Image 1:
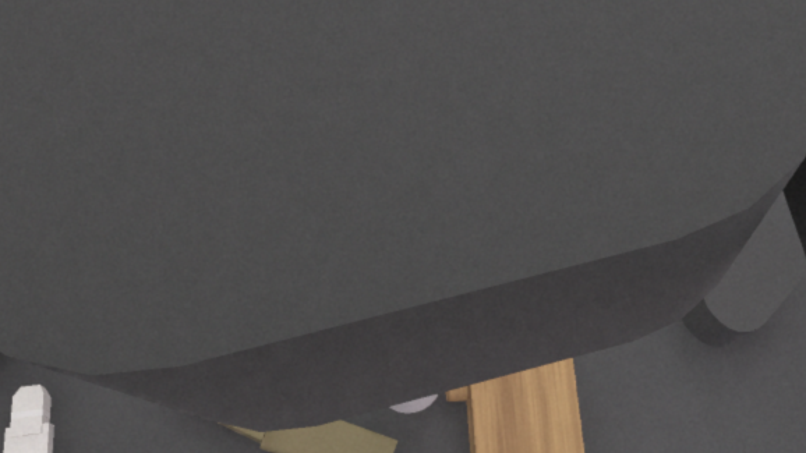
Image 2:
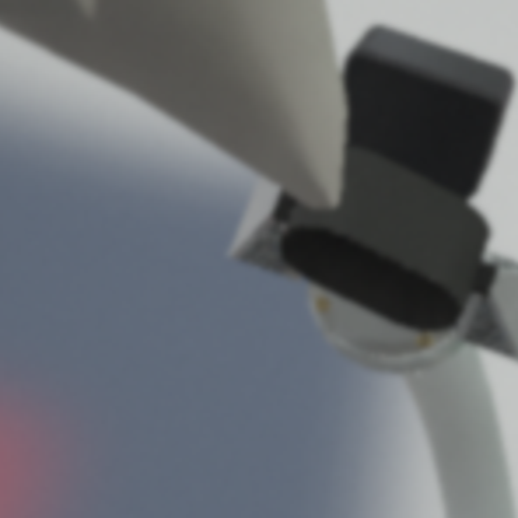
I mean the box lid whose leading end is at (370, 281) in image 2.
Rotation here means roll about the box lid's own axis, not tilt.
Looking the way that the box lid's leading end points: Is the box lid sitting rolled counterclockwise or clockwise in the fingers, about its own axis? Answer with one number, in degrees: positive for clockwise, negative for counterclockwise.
-13
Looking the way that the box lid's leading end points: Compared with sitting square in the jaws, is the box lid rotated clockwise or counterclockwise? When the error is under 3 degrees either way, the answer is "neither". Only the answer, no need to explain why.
Counterclockwise
